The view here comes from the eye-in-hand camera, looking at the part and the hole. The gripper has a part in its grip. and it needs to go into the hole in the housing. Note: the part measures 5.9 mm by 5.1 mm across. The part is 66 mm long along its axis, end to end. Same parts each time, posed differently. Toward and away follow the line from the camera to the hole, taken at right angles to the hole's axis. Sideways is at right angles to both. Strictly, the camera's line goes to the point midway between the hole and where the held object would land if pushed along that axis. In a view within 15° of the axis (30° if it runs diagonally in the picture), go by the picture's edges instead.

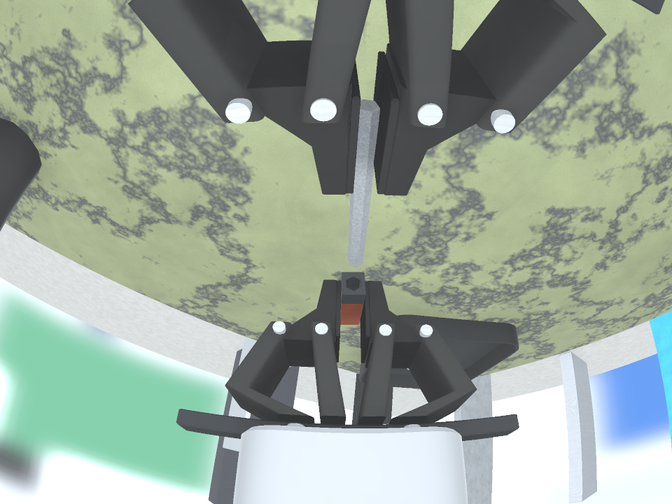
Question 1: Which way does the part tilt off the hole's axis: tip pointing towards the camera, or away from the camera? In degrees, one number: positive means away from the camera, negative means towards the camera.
2
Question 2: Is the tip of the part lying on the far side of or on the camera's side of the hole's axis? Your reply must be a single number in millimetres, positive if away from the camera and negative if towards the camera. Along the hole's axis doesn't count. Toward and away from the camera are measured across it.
3.8
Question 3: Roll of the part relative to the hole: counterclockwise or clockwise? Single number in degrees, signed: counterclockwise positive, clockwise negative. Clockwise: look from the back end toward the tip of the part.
16
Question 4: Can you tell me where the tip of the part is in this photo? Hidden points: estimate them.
[355, 261]
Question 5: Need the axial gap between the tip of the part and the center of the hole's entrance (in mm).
9.8 mm

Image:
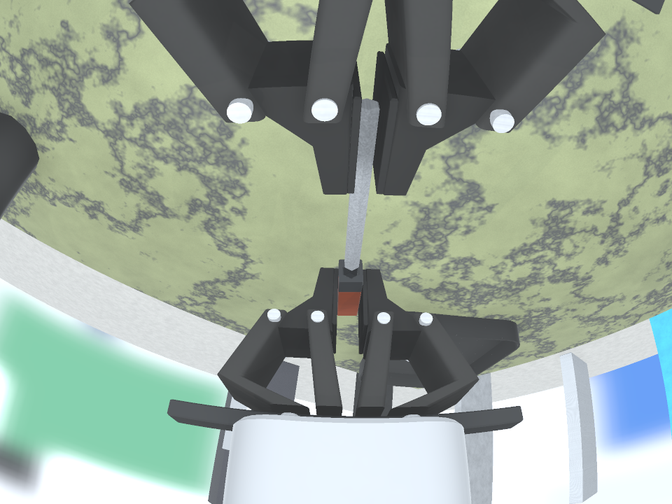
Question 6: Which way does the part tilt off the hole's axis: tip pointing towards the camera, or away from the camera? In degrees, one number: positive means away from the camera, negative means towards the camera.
0
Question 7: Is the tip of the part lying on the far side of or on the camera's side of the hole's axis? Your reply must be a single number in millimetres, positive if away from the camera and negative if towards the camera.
0.0
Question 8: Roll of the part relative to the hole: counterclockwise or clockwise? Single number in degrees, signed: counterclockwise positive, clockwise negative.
0
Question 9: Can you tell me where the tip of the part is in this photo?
[351, 264]
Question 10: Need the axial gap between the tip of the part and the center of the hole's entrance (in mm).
4.3 mm

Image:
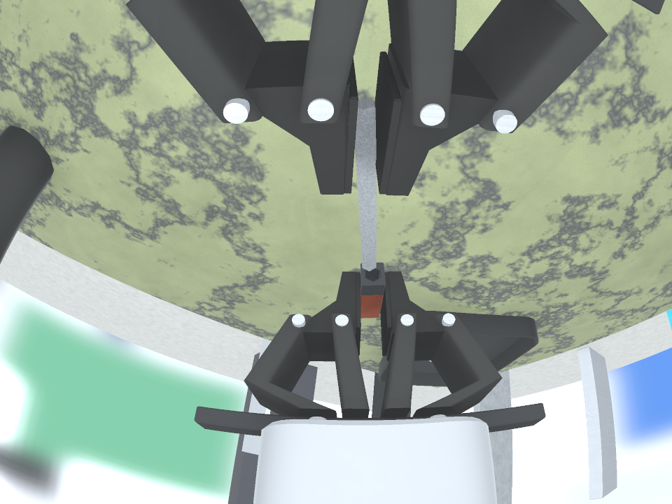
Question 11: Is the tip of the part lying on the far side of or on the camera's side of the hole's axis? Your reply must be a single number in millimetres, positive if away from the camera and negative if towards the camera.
0.1
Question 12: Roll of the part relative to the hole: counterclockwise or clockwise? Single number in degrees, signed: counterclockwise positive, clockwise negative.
-2
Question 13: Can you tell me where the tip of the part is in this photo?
[369, 264]
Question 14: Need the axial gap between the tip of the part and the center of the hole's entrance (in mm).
5.8 mm

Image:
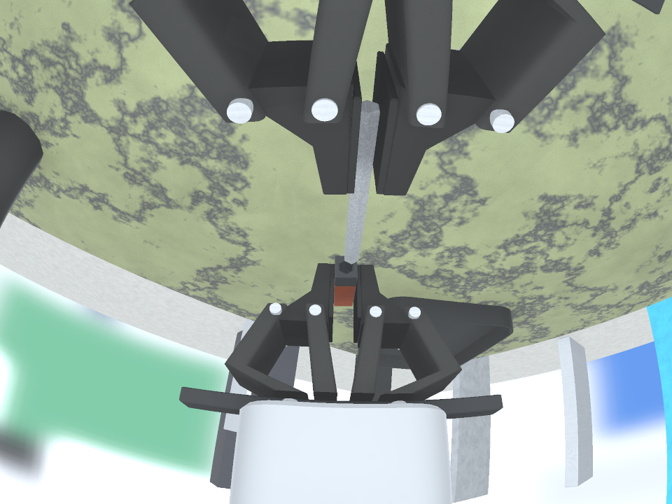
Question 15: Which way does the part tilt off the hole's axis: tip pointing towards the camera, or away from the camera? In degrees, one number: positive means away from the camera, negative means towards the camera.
0
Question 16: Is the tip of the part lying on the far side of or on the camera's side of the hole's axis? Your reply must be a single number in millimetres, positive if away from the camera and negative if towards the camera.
-3.0
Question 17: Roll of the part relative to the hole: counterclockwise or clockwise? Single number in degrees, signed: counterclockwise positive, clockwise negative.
0
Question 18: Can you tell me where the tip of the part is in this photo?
[351, 257]
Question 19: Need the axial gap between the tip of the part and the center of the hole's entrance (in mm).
12.7 mm

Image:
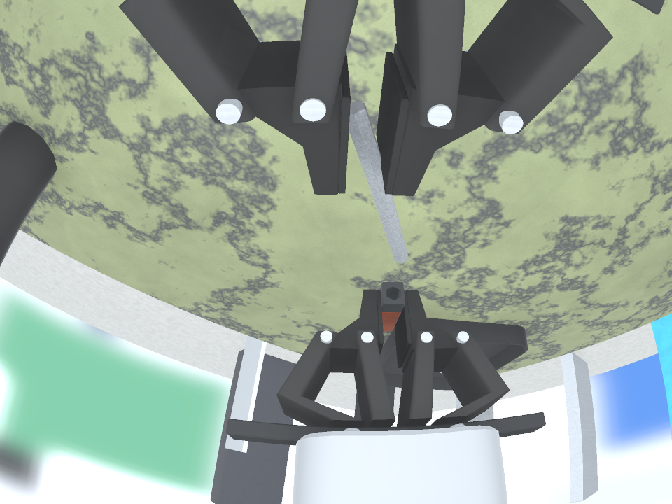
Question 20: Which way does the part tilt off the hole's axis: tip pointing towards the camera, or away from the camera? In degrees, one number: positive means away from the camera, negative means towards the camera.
9
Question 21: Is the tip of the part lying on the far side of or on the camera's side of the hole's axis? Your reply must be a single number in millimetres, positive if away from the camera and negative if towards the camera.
4.4
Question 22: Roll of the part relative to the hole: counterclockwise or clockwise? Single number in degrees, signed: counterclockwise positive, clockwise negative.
0
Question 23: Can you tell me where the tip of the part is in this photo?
[401, 257]
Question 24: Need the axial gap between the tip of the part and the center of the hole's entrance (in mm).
19.1 mm

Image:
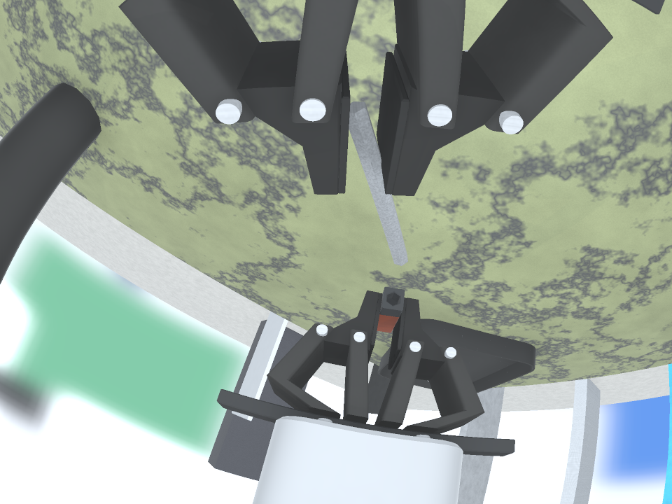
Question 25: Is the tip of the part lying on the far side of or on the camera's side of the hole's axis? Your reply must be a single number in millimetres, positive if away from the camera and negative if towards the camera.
3.6
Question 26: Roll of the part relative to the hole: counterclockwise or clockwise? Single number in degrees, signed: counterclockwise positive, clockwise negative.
10
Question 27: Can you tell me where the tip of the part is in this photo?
[400, 259]
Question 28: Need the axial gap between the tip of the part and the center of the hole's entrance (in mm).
25.6 mm

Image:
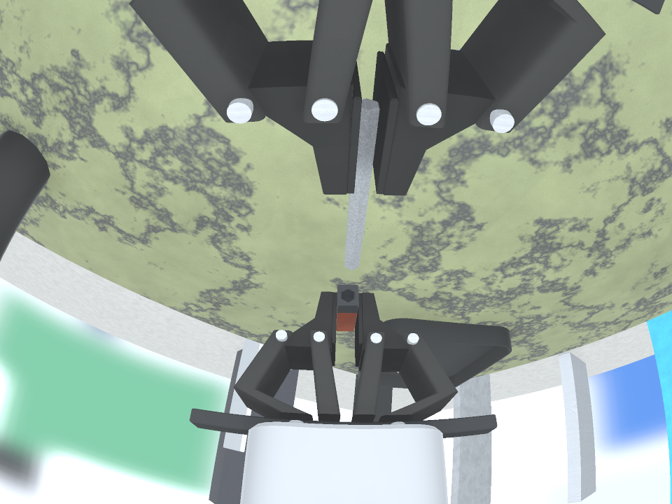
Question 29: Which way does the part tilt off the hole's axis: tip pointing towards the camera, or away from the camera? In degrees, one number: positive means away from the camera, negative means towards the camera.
0
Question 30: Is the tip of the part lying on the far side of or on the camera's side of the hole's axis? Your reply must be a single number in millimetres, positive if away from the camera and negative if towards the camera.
0.0
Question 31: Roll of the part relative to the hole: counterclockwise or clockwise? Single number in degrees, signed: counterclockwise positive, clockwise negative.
0
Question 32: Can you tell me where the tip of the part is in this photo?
[351, 264]
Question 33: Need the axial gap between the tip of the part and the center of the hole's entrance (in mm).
25.0 mm

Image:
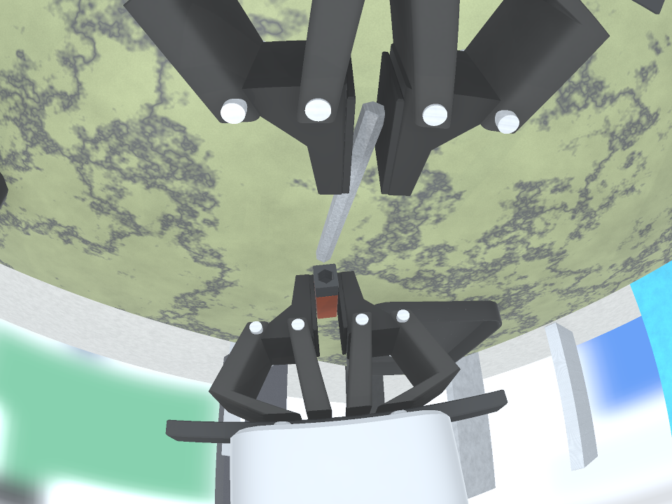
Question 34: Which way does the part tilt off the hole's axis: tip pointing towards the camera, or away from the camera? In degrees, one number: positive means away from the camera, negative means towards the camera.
3
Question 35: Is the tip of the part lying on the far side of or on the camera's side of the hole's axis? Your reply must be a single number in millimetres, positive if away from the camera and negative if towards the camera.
3.1
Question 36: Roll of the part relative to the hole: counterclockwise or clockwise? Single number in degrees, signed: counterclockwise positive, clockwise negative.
0
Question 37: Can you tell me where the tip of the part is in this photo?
[322, 256]
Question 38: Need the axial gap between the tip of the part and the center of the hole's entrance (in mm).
9.2 mm
